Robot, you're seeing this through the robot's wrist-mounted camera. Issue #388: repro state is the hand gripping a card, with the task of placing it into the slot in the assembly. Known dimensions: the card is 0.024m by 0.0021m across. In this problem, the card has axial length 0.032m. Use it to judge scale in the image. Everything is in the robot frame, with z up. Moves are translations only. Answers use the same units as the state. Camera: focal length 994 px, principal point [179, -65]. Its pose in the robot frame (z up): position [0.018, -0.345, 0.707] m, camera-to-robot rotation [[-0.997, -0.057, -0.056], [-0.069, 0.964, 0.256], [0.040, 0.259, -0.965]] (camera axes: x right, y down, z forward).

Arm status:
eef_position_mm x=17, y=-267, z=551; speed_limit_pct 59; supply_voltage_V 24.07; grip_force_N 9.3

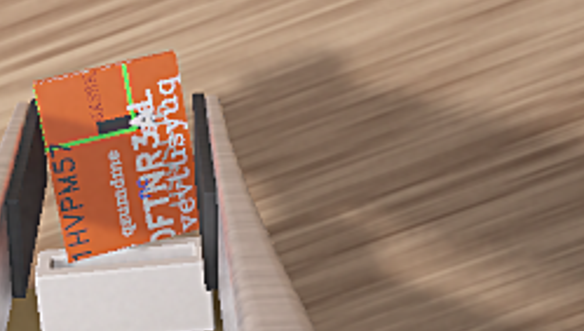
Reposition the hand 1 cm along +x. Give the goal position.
x=27, y=-267, z=551
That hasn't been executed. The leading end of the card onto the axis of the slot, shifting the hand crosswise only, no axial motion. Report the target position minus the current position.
x=3, y=0, z=-5
